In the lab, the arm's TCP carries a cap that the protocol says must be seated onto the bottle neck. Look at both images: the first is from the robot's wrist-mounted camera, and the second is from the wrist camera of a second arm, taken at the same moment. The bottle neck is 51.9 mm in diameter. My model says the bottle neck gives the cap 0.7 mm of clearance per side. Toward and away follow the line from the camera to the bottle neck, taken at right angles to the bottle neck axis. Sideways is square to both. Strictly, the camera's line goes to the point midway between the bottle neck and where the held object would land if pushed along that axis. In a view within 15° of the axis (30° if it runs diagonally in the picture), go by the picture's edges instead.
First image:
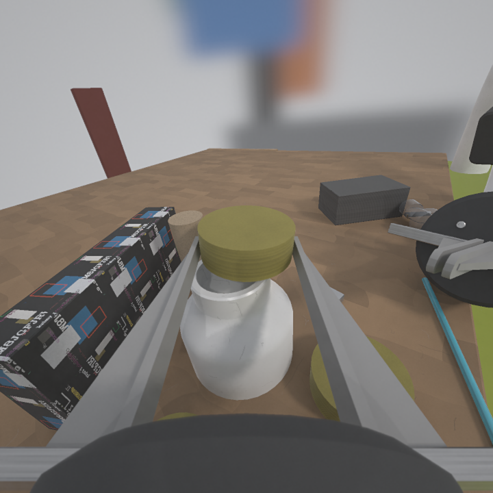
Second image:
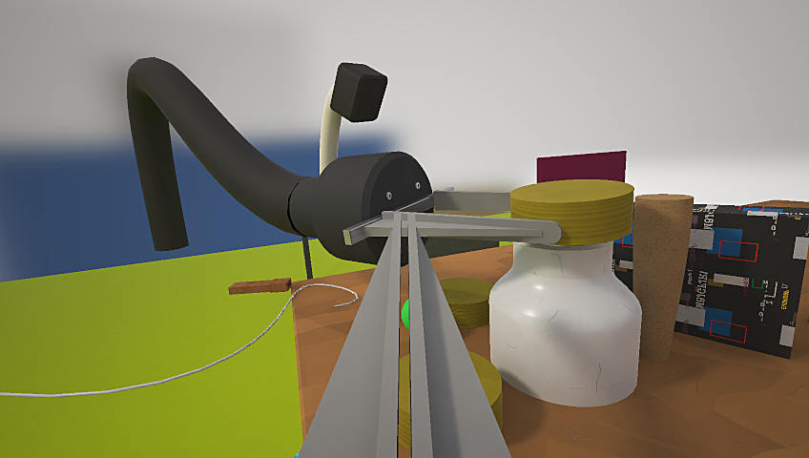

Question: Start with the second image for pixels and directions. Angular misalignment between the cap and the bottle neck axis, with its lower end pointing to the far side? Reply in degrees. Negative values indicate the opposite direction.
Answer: 5
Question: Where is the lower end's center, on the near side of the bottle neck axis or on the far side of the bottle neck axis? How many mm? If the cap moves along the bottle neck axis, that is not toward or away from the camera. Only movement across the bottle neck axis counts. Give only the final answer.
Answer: Near side, 13 mm
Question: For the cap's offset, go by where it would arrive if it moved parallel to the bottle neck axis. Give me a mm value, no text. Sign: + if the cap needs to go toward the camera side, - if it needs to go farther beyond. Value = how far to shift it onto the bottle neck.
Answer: -13
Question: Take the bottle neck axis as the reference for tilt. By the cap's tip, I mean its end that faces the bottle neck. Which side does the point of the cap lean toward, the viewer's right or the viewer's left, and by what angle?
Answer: The viewer's right, 2°
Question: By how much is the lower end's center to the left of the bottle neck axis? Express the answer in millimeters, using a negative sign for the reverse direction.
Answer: -4
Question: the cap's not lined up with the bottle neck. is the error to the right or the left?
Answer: to the right
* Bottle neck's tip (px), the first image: (229, 269)
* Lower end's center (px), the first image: (246, 252)
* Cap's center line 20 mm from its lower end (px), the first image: (246, 224)
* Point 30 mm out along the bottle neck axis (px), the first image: (222, 228)
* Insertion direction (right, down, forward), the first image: [0.09, 0.84, 0.53]
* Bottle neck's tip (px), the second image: (560, 236)
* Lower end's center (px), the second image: (567, 227)
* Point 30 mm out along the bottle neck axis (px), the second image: (561, 184)
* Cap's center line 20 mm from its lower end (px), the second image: (567, 190)
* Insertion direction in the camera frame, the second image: [0.07, 0.98, 0.20]
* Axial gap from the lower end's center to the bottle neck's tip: 8 mm
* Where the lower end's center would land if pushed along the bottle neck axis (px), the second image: (567, 242)
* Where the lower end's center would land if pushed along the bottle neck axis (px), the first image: (247, 262)
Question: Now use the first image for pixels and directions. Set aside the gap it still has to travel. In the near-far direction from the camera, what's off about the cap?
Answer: It's too far from the camera.
